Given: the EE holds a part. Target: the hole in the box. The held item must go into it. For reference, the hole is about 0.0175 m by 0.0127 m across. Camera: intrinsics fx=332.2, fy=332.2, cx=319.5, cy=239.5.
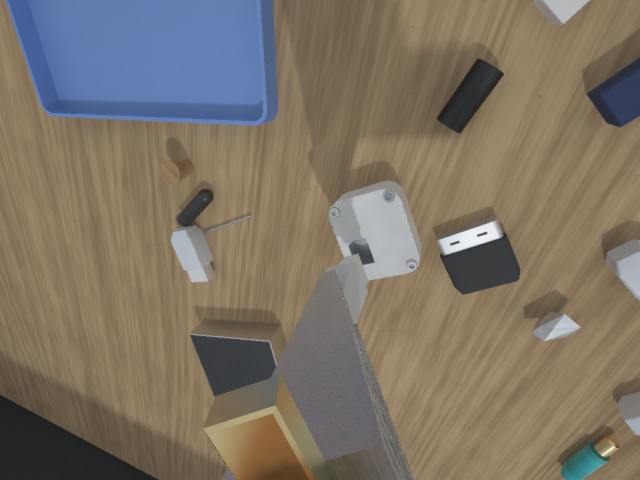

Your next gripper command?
It's lined up and straight, so guide it straight in.
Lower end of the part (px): (353, 268)
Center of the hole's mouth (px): (360, 252)
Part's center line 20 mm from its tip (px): (344, 287)
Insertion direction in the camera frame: [0.32, -0.41, 0.86]
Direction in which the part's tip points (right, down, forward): [0.32, -0.41, 0.85]
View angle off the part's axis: 33°
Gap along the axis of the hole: 0.021 m
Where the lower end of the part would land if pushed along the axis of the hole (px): (361, 252)
